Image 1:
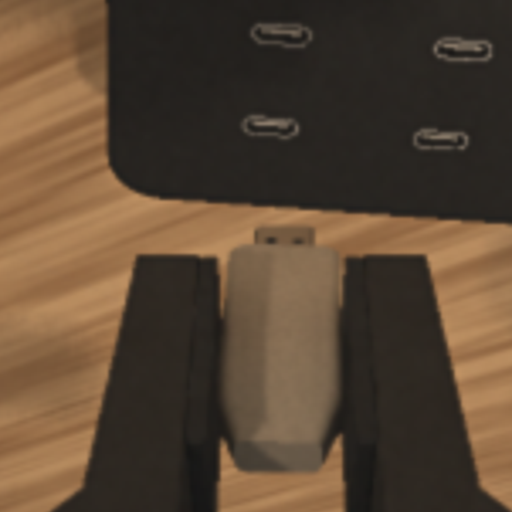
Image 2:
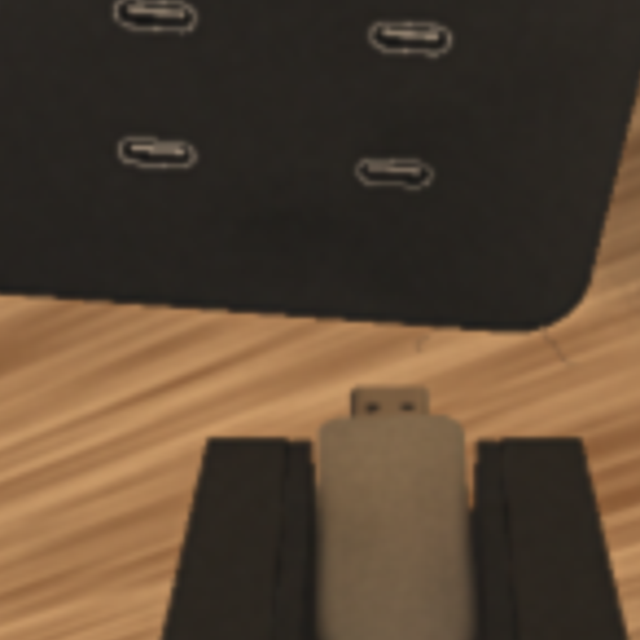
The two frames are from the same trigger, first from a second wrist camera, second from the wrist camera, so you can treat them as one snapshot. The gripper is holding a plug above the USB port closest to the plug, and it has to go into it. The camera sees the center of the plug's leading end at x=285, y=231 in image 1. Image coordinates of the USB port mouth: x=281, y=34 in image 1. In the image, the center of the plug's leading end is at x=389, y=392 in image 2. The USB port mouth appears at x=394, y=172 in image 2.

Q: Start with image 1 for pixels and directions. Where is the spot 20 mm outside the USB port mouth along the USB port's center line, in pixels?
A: x=281, y=108
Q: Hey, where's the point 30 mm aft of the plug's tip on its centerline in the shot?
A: x=279, y=407
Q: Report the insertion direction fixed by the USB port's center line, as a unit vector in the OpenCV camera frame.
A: [0.00, -0.65, 0.76]
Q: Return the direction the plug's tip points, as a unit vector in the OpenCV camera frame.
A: [0.02, -0.62, 0.79]
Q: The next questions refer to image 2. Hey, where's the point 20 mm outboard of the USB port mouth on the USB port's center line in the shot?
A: x=394, y=269
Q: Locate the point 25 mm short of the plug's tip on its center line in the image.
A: x=395, y=591
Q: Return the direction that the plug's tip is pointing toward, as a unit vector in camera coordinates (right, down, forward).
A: [-0.02, -0.68, 0.74]
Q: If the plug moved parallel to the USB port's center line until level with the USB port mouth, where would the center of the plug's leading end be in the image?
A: x=390, y=155
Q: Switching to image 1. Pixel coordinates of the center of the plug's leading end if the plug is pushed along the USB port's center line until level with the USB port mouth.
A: x=284, y=48
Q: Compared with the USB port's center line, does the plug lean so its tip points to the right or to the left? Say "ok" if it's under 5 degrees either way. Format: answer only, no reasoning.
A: ok
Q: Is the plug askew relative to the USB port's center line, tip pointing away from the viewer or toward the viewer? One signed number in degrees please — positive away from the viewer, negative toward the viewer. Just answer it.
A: +2
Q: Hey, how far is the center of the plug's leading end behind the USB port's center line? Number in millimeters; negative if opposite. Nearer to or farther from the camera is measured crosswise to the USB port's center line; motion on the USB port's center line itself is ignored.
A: +2.7
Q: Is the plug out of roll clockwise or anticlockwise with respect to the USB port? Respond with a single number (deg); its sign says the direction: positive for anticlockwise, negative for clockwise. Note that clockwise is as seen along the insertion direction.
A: +6
